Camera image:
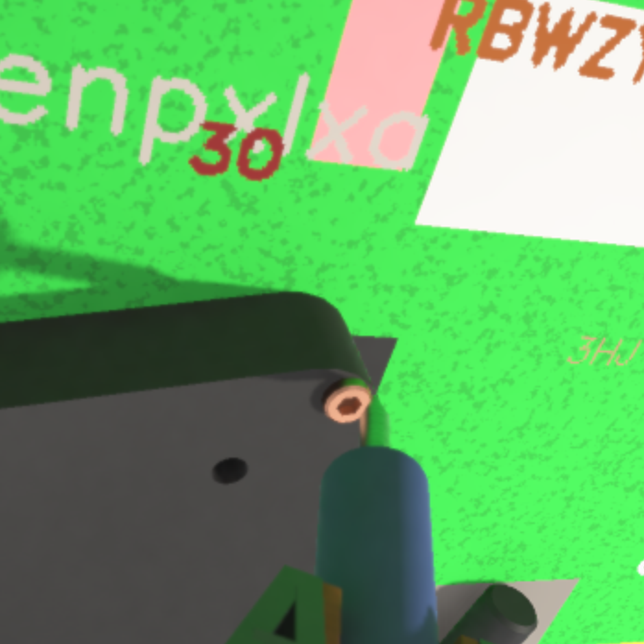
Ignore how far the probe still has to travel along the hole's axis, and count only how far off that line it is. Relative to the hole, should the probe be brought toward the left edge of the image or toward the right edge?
It should be brought toward the left edge.
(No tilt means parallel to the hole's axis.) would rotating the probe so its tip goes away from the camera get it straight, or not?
no
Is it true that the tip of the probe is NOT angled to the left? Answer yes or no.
yes
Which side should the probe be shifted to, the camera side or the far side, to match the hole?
The far side, 7.7 mm.
